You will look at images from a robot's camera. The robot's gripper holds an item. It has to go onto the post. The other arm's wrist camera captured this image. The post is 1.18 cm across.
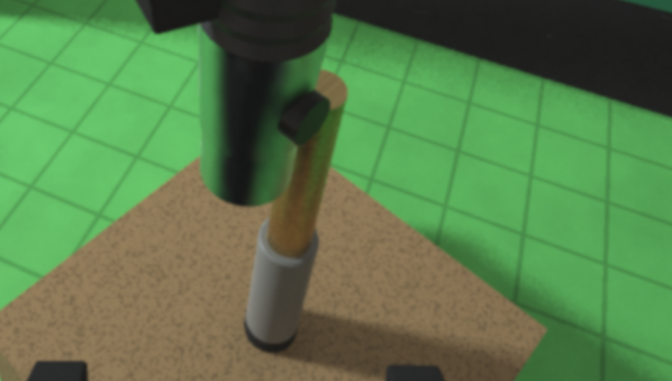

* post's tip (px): [319, 88]
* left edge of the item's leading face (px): [200, 160]
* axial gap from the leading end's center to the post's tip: 0 mm
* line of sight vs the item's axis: 37.0°
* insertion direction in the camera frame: [-0.06, 0.74, 0.67]
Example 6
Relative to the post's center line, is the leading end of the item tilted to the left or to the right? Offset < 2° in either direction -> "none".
none
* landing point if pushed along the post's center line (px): [245, 169]
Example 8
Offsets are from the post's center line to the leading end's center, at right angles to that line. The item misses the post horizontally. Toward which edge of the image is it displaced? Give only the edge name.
left
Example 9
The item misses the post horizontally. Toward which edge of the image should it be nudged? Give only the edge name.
right
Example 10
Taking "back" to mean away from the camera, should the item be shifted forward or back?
back
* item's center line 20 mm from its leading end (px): [254, 96]
